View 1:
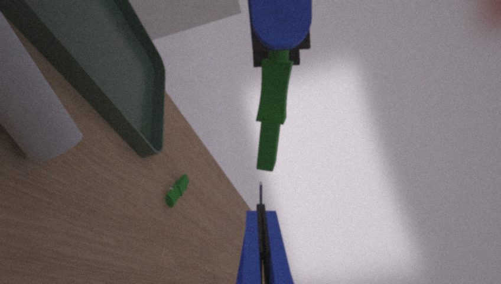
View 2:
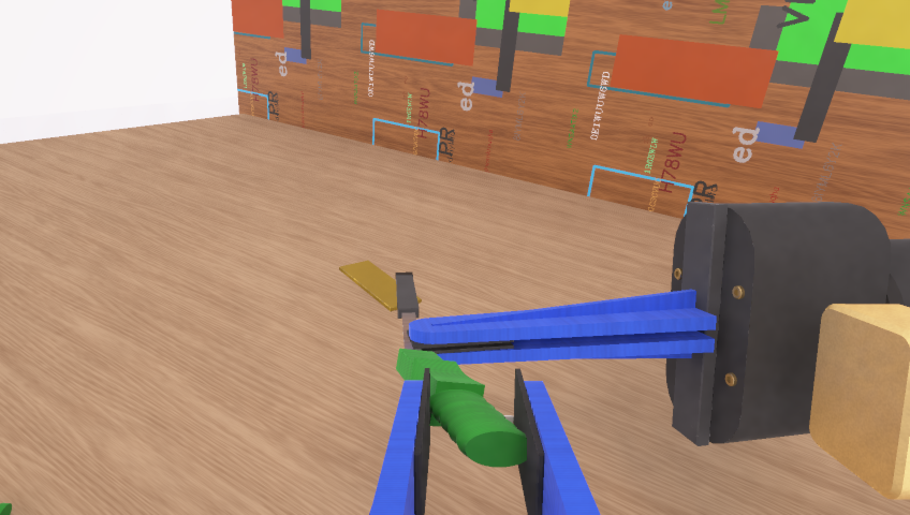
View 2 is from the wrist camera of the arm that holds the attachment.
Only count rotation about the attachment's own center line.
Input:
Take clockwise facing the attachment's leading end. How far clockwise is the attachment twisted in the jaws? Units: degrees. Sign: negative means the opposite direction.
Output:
-10
